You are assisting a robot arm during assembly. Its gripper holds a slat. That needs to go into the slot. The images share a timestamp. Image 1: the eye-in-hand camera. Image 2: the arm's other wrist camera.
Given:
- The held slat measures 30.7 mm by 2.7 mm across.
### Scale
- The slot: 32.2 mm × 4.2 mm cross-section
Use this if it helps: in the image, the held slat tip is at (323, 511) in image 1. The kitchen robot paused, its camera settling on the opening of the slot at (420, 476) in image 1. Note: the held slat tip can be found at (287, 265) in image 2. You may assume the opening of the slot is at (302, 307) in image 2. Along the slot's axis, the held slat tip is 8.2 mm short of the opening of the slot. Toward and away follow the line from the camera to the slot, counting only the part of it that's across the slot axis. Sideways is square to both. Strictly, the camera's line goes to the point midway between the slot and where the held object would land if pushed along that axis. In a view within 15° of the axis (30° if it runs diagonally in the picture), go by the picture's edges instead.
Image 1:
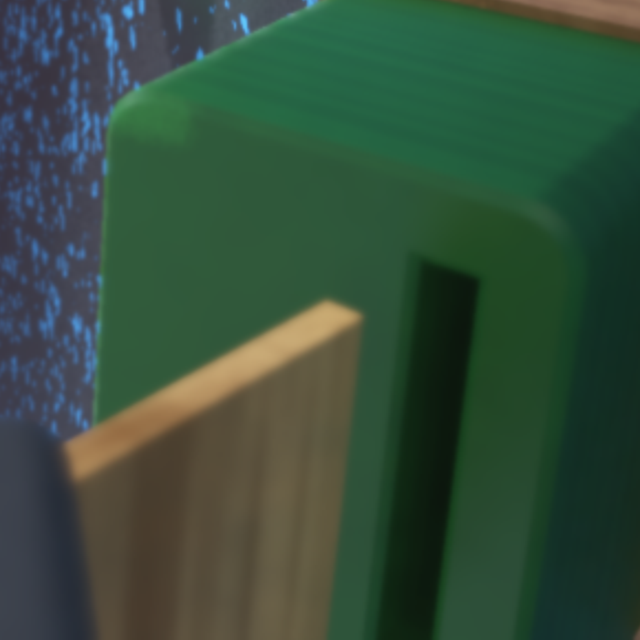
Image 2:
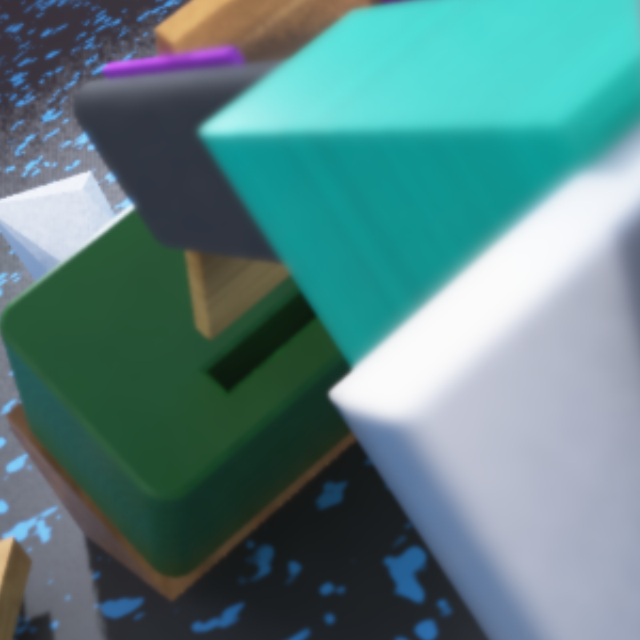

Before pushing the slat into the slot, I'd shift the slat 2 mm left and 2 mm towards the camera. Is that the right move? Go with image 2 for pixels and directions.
Not yet. That move goes the wrong way. Tilt the slat's back end 4° right and 5° towards the camera, pivoting on its tip. Shift the slat 2 mm right and 2 mm towards the camera. Then slide it straight in.
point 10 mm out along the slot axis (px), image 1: (356, 545)
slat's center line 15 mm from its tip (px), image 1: (187, 607)
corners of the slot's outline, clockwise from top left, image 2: (205, 369), (374, 227), (397, 246), (227, 391)
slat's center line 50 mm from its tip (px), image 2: (275, 21)
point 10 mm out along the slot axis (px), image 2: (305, 275)
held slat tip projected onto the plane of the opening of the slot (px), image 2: (285, 291)
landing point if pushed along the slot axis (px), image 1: (377, 458)
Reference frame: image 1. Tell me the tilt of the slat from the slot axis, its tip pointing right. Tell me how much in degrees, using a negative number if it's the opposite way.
+6
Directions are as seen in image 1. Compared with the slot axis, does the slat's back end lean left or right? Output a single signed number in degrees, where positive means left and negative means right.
+6
